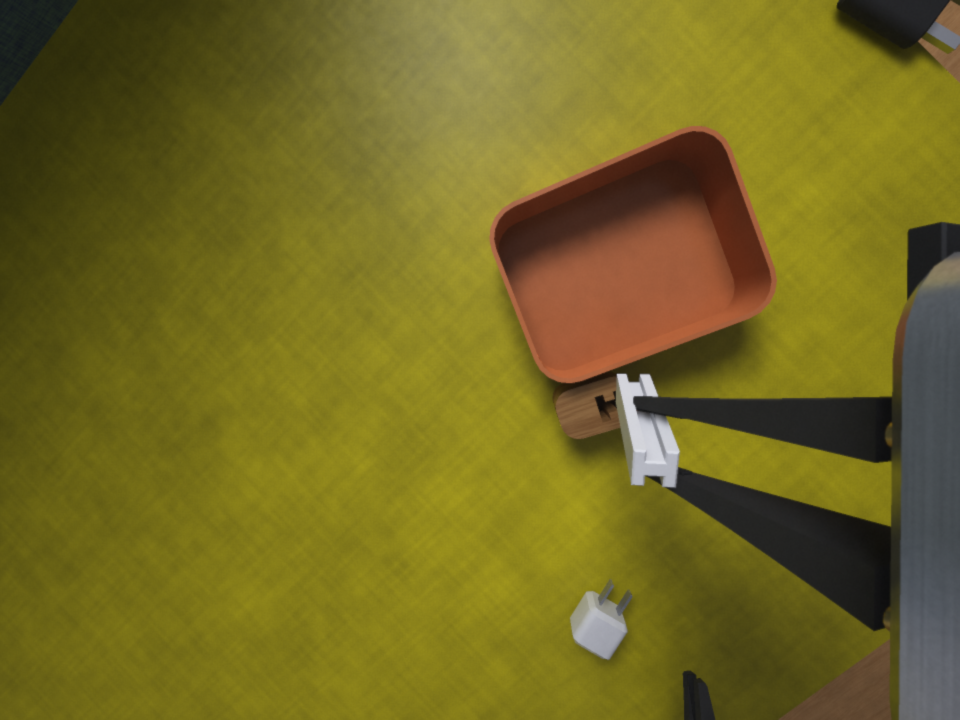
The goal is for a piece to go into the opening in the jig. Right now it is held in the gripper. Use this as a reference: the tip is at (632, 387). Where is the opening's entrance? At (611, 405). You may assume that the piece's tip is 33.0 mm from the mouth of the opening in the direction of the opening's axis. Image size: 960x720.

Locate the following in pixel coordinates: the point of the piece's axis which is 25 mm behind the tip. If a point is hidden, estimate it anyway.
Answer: (639, 412)
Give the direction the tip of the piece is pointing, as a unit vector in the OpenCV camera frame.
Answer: [0.20, -0.37, 0.91]
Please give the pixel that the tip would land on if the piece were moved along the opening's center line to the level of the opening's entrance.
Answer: (617, 379)
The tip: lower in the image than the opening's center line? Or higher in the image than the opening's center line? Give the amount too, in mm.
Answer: 15 mm higher
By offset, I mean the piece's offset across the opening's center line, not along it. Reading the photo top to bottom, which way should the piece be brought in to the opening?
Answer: Toward the bottom
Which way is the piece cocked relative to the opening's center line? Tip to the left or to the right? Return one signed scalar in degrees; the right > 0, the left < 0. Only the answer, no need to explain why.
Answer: 6
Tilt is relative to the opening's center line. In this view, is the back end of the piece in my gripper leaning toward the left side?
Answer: Yes
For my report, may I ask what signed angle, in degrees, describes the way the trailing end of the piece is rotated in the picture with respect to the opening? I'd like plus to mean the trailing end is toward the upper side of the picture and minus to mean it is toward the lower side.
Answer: -17°
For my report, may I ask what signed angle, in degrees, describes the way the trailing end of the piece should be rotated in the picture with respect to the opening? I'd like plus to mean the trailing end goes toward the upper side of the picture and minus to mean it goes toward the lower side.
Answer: +17°
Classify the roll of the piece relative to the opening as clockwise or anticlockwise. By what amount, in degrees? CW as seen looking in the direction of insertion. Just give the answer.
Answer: 17 deg clockwise
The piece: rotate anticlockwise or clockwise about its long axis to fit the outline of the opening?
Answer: Anticlockwise
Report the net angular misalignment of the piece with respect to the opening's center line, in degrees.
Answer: 18
